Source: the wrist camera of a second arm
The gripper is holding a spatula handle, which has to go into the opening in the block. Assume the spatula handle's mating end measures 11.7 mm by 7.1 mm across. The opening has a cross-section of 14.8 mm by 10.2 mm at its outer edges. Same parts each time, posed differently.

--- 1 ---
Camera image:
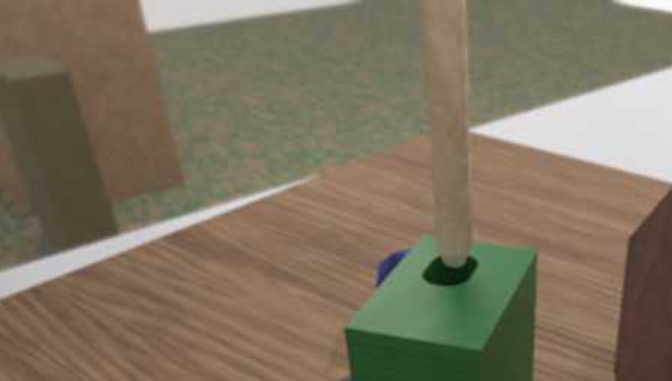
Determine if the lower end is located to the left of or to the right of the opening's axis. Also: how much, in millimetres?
1 mm right
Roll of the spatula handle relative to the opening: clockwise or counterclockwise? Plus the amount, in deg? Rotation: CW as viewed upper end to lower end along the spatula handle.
15.3° counterclockwise
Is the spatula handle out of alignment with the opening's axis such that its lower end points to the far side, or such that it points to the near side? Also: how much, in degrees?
1.2° to the far side
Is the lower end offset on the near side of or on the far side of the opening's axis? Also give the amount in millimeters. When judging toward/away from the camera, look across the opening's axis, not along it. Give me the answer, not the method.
0 mm
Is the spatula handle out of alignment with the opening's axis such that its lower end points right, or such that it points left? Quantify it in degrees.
0.5° right
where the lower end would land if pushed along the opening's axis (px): (455, 269)

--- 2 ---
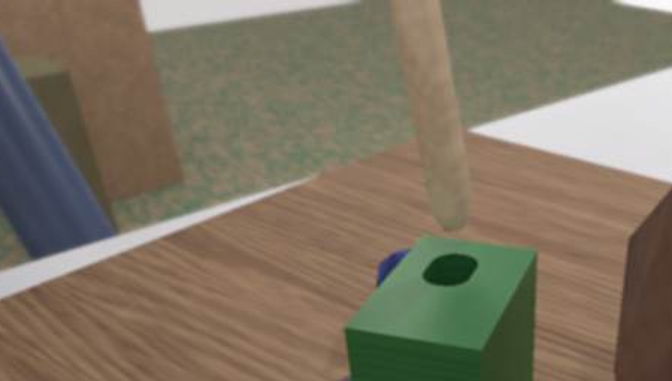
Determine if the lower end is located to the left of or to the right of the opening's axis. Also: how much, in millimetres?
2 mm right
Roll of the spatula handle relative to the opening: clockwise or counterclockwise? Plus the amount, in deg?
0.6° clockwise
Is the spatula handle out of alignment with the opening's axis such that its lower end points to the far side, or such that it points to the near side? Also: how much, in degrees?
3.8° to the near side
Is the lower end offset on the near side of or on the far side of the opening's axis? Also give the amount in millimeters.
4 mm to the far side
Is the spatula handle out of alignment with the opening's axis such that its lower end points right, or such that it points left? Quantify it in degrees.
8.3° right
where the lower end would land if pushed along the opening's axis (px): (457, 259)

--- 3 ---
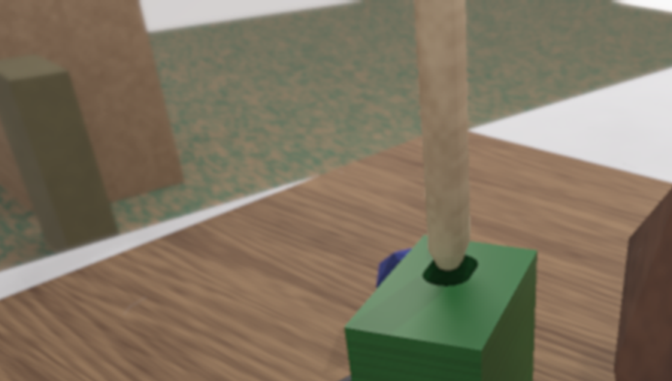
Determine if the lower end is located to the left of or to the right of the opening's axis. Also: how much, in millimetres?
0 mm
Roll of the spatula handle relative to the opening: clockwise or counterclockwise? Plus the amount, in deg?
0.0°
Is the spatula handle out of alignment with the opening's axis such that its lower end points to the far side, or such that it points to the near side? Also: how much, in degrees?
0.0°
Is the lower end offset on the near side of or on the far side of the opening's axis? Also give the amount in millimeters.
0 mm
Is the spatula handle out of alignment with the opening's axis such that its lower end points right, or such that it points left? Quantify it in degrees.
0.0°
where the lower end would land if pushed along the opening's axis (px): (450, 269)

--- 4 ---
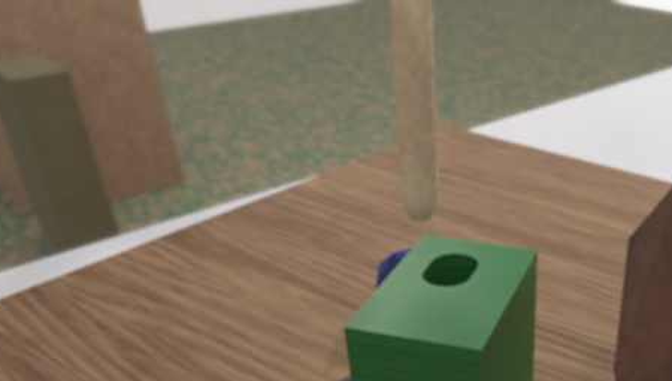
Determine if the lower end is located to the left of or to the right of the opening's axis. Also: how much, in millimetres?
6 mm left
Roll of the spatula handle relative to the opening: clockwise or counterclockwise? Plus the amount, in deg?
19.5° counterclockwise
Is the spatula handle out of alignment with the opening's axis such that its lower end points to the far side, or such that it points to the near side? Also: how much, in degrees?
2.0° to the near side
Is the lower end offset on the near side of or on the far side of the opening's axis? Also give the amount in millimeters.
2 mm to the far side
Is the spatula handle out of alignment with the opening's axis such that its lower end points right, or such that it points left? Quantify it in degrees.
0.7° left
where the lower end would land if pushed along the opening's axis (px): (424, 266)

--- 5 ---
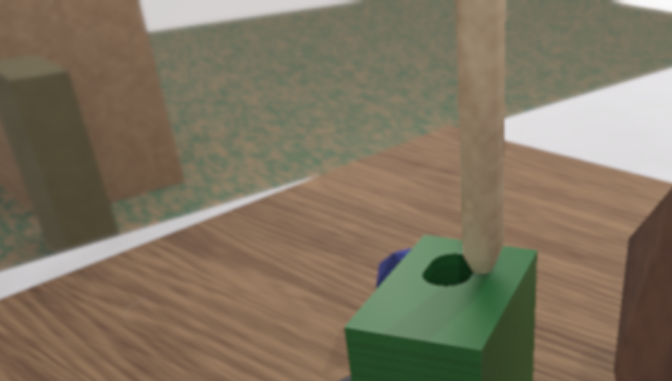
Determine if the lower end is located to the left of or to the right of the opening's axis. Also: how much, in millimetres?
7 mm right
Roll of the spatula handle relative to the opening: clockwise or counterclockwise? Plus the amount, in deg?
1.7° counterclockwise
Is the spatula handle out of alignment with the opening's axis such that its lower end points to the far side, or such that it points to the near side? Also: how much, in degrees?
0.0°
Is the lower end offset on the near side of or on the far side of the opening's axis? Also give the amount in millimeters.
2 mm to the near side
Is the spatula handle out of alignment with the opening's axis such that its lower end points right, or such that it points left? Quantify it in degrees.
0.0°
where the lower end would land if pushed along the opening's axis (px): (483, 273)

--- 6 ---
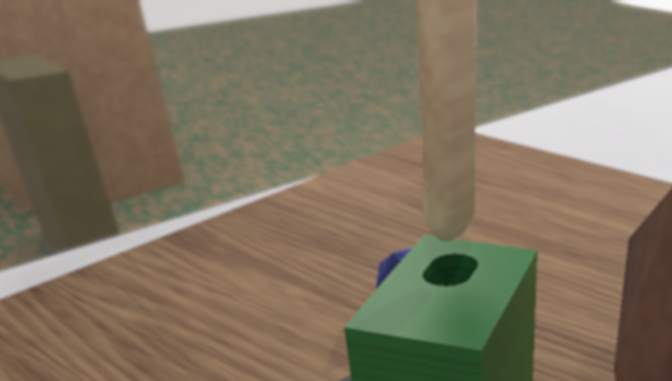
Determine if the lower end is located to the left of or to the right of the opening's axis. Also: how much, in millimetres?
0 mm
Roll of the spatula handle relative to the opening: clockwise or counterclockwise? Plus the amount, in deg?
18.1° clockwise
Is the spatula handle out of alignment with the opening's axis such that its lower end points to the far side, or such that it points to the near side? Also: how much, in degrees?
4.7° to the far side
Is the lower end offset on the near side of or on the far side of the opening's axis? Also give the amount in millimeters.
0 mm
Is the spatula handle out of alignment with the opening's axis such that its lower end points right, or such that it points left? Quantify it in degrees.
1.2° left
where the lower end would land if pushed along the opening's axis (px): (451, 269)

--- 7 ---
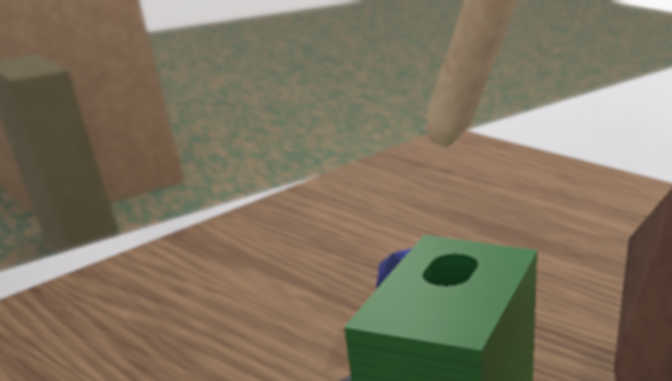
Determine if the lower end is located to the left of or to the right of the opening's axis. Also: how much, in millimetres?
1 mm left
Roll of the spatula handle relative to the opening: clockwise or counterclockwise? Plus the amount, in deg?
2.0° clockwise
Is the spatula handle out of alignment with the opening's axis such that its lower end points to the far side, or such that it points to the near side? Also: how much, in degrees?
8.0° to the far side
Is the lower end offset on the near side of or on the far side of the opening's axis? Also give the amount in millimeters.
0 mm
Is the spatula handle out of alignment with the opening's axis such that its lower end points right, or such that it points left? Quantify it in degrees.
20.5° left
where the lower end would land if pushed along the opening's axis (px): (447, 269)

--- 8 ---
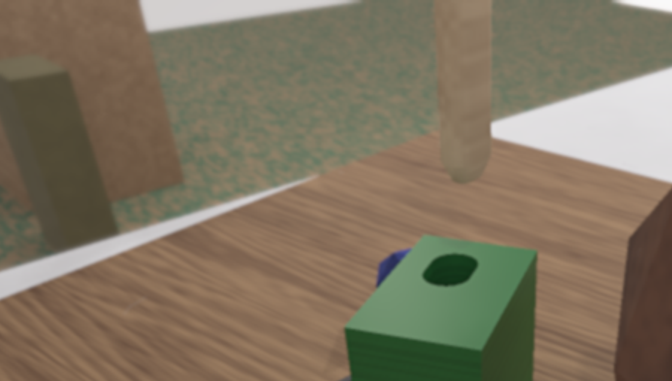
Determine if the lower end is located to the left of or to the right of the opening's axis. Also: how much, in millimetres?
4 mm right
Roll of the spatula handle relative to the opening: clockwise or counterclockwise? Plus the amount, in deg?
15.3° clockwise
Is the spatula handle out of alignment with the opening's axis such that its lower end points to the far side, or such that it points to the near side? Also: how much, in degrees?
0.0°
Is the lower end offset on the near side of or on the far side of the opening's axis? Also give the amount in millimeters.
1 mm to the near side
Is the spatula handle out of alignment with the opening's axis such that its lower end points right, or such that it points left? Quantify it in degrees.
0.0°
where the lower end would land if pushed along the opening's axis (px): (469, 271)
